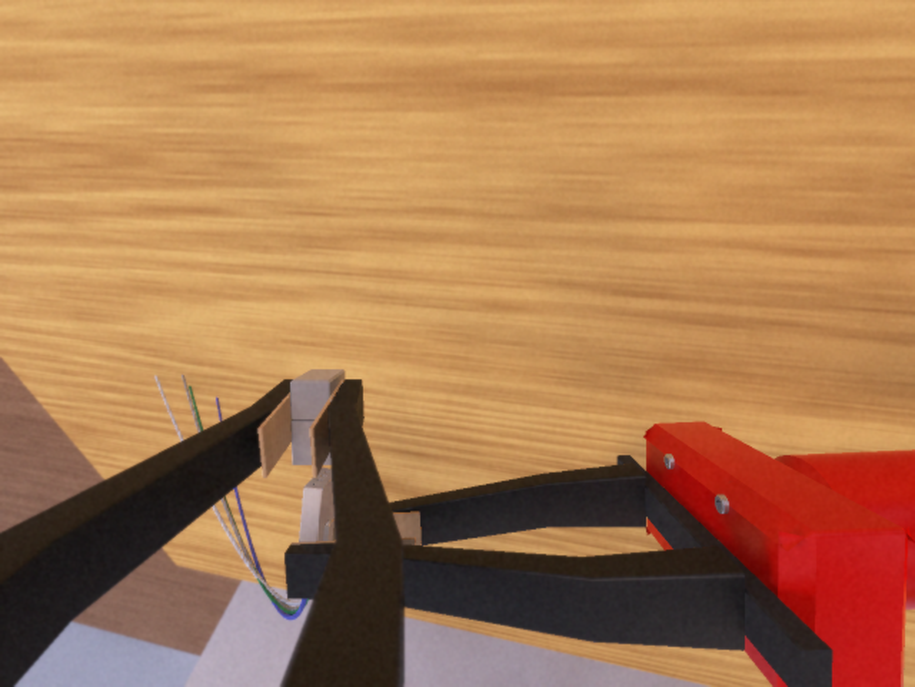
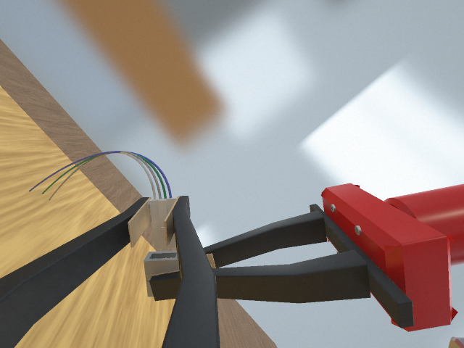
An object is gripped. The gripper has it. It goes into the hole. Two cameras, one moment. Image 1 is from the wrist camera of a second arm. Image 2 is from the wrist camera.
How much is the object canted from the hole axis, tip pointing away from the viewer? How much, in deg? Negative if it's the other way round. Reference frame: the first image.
-4
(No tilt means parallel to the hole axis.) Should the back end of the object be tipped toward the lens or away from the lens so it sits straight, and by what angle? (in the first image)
Toward the lens, 4°
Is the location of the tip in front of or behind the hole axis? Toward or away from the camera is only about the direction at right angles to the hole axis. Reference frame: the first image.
in front
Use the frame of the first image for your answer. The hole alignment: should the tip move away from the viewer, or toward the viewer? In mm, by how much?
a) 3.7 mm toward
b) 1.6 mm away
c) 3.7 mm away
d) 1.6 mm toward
c
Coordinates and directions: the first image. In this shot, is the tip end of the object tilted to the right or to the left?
It's tilted to the right.
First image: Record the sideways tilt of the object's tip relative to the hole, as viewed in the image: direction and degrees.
Right, 6°
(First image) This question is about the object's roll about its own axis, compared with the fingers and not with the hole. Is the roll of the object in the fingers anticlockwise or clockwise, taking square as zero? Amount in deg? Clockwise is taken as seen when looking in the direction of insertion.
anticlockwise, 5°
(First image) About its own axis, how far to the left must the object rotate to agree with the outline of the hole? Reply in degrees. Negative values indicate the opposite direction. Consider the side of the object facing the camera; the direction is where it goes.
-5
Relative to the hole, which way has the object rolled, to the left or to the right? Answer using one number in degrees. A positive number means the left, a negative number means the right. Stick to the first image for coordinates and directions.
+5
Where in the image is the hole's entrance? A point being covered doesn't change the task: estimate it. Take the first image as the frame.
(321, 453)
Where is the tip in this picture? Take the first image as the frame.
(322, 477)
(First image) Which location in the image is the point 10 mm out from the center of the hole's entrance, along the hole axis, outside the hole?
(321, 485)
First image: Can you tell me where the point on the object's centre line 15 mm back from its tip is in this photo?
(317, 525)
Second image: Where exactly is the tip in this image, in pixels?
(167, 246)
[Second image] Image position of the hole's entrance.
(163, 255)
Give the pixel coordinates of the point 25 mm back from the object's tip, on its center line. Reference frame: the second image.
(163, 205)
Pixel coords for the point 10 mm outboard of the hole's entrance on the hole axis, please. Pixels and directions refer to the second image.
(161, 240)
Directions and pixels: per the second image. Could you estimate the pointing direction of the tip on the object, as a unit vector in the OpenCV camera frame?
[0.08, 0.99, 0.08]
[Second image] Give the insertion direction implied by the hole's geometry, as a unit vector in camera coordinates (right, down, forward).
[0.04, 0.98, 0.20]
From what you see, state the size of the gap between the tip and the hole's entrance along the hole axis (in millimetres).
6.1 mm
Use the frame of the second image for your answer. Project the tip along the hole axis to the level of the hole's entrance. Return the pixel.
(168, 256)
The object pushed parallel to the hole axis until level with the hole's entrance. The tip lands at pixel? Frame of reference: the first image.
(321, 457)
